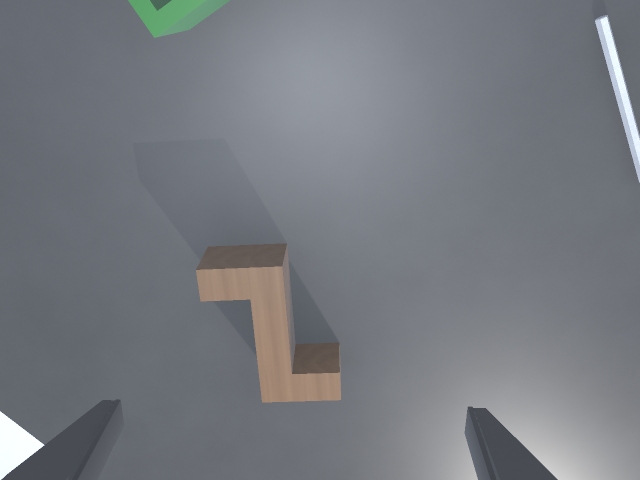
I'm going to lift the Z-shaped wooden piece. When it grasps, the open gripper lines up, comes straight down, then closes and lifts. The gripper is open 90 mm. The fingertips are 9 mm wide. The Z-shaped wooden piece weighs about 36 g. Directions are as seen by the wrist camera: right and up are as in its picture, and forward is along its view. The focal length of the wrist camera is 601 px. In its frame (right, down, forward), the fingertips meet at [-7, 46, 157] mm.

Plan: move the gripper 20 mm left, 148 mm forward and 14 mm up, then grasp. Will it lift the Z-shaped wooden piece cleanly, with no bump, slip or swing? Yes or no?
Yes

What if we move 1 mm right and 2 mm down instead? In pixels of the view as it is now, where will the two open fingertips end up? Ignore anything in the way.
[126, 420] and [469, 427]
